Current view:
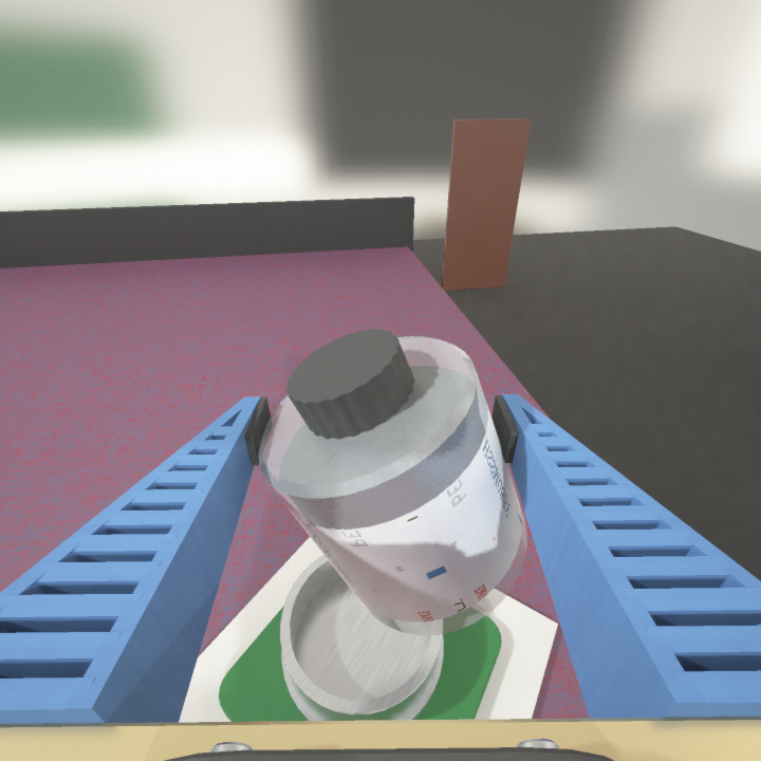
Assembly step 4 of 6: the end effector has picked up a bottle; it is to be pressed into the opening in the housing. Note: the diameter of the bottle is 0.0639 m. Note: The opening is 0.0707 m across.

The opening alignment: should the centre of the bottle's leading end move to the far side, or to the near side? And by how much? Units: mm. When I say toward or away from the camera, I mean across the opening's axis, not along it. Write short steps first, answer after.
Bottom at (434, 540), opening at (361, 614)
Gap along the axis ≈ 81.9 mm
Pushed straight in, it lands at (423, 650)
Its miss has a component of 34.3 px to the near side
Scale that way ≈ 2.23 px/mm
Offset = 34.3 / 2.23 = 15.4 mm
Answer: 15.4 mm to the far side

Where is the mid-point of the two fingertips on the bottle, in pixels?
(381, 410)

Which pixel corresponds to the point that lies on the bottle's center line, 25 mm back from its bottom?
(411, 495)

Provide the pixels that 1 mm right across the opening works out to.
2.0

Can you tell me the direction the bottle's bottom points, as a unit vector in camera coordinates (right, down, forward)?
[0.37, 0.79, 0.49]

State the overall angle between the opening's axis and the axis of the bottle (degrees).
21

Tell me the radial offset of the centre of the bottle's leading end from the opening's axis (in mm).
33.6
